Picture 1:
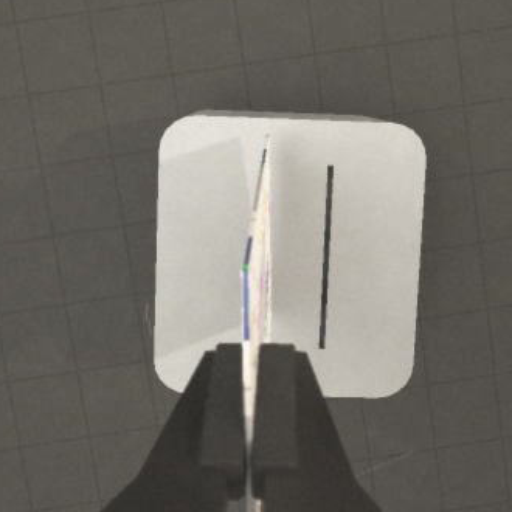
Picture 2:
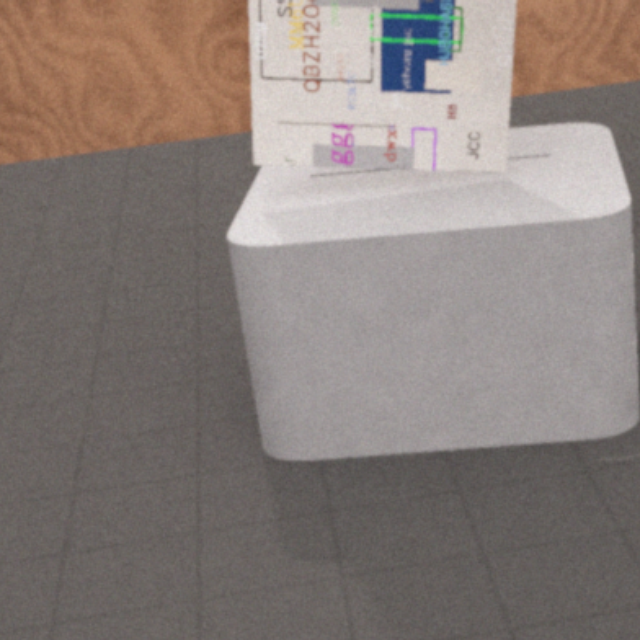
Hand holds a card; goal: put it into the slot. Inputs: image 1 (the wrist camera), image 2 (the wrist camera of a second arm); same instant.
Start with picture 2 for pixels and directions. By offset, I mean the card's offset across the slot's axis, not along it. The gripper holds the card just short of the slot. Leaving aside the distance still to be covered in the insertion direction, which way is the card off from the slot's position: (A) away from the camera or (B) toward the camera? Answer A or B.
B
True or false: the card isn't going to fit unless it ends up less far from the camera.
False
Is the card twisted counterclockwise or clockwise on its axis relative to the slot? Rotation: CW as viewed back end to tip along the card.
Counterclockwise
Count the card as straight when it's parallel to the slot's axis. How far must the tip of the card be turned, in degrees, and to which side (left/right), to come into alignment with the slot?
7.5 degrees, right
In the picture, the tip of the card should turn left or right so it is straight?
right
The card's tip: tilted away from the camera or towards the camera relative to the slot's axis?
Away
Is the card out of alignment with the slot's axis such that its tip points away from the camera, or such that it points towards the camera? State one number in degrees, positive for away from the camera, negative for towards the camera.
+4.5
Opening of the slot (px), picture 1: [326, 258]
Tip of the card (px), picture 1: [268, 228]
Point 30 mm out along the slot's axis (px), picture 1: [342, 293]
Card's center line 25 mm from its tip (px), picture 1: [265, 265]
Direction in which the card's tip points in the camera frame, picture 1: [0.04, -0.22, 0.97]
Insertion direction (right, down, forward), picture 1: [-0.03, -0.09, 1.00]
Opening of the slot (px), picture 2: [429, 165]
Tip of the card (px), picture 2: [380, 168]
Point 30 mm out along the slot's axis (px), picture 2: [415, 30]
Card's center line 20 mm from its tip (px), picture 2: [381, 75]
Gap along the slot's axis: 5 mm
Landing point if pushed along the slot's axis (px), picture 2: [382, 191]
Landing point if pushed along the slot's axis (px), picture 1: [267, 224]
